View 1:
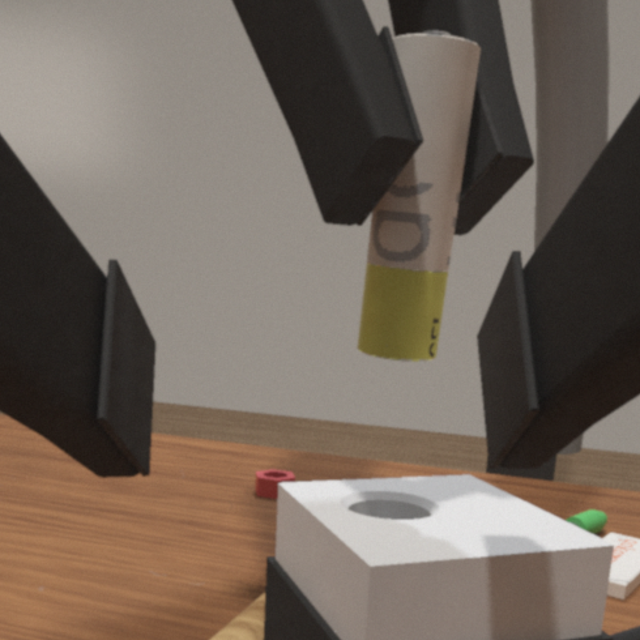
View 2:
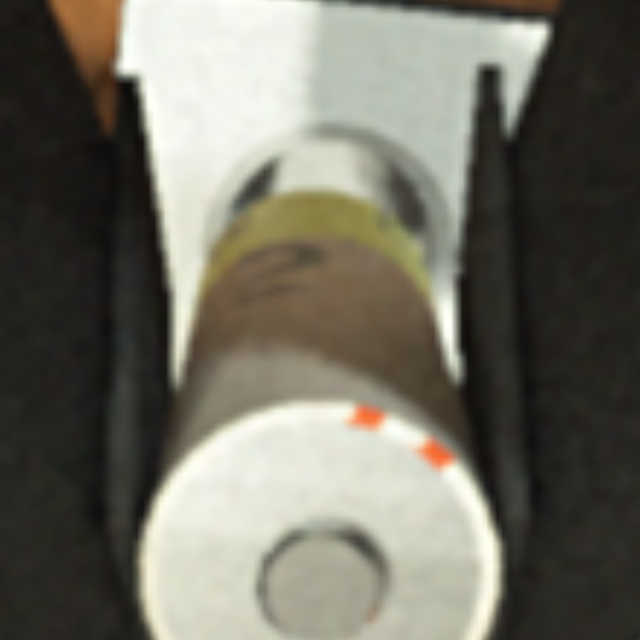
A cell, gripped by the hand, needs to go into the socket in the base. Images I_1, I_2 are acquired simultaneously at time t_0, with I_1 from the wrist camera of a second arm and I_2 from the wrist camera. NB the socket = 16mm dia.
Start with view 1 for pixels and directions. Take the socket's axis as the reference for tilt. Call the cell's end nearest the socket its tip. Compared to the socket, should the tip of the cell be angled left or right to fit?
Right.

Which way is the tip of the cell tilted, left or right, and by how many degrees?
Left, 3 degrees

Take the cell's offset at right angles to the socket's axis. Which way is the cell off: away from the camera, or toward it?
toward

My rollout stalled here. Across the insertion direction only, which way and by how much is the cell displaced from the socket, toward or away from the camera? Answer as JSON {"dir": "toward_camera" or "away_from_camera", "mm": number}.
{"dir": "toward_camera", "mm": 1}

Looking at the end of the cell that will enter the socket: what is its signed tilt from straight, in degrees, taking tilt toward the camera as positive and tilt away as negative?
-5°
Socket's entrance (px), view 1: [390, 504]
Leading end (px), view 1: [396, 353]
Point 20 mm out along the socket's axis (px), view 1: [397, 400]
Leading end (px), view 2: [314, 301]
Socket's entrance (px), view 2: [329, 249]
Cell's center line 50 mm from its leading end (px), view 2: [320, 579]
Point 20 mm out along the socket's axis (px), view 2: [332, 280]
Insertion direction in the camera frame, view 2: [-0.01, -0.28, 0.96]
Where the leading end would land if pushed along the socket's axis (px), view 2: [311, 253]
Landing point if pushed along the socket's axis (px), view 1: [384, 505]

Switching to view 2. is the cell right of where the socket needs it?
no

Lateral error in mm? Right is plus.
-1 mm
